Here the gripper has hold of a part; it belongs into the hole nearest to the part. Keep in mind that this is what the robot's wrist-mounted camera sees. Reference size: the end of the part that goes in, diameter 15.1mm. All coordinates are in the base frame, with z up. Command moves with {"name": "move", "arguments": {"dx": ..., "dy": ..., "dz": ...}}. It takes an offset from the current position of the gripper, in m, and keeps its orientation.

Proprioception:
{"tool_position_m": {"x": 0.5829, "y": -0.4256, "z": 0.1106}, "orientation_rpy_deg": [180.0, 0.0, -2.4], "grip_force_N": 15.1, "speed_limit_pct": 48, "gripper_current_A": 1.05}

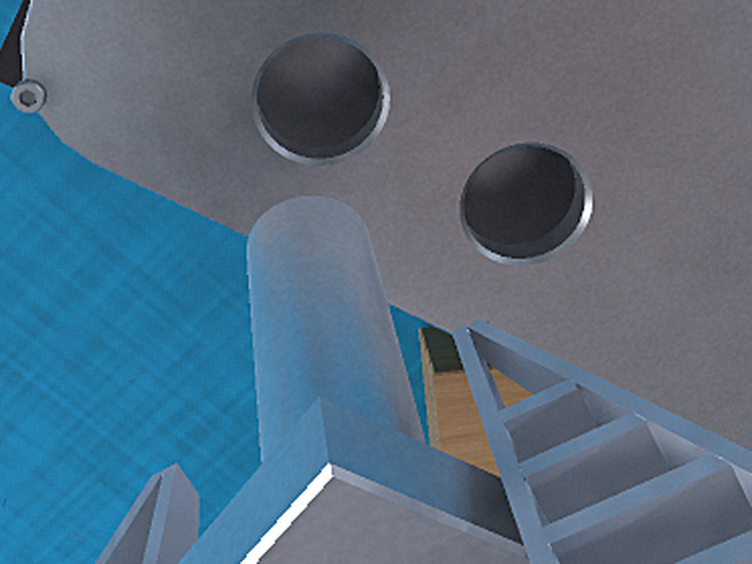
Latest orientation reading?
[180.0, 0.0, -2.4]
